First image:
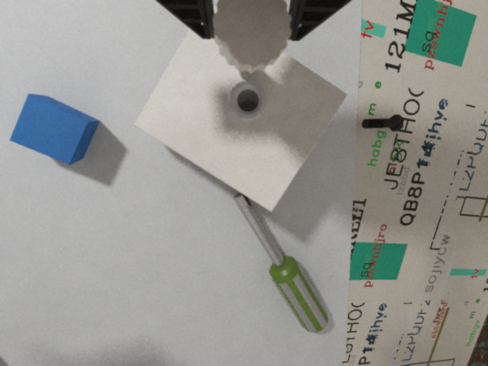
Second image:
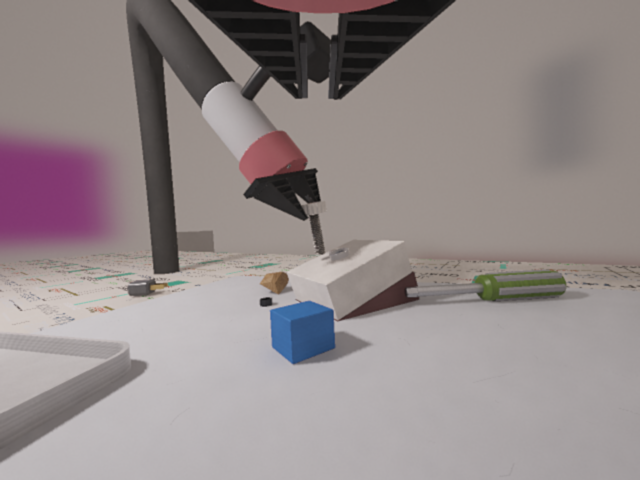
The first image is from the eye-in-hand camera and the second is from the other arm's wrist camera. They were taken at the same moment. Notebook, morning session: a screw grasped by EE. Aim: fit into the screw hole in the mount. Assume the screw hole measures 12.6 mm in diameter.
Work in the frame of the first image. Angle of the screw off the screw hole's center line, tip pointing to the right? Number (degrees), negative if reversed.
-5.0
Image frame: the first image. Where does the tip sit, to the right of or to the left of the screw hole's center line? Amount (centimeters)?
0.1 cm left
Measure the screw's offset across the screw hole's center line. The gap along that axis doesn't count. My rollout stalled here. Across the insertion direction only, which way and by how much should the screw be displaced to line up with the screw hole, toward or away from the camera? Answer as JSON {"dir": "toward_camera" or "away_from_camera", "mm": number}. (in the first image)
{"dir": "toward_camera", "mm": 21}
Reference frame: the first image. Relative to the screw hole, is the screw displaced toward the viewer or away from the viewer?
Away from the viewer
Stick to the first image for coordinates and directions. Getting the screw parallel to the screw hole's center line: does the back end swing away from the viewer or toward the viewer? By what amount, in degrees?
7.1 deg away
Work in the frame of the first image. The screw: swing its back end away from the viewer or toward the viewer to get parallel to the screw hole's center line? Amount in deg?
7.1 deg away
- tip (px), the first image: (243, 60)
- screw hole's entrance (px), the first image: (247, 99)
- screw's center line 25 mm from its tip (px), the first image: (246, 48)
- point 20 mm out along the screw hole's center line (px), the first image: (247, 91)
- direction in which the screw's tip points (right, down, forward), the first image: [-0.10, -0.22, 0.97]
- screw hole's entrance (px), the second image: (338, 251)
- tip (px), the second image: (320, 254)
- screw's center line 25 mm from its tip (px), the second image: (316, 231)
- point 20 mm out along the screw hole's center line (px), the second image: (332, 233)
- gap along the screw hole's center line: 0.1 cm
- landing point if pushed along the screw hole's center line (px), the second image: (320, 254)
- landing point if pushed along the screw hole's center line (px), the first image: (243, 61)
